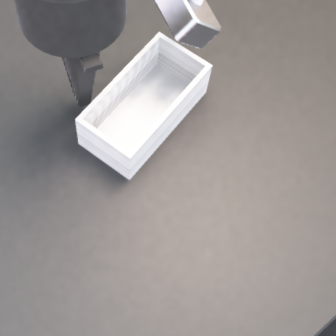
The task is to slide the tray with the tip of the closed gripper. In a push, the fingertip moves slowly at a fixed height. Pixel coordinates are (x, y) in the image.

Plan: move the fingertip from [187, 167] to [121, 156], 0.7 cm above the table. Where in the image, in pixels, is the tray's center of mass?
[144, 107]

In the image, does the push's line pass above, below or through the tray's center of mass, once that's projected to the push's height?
Below it

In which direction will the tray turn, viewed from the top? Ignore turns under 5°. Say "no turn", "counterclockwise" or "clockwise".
clockwise
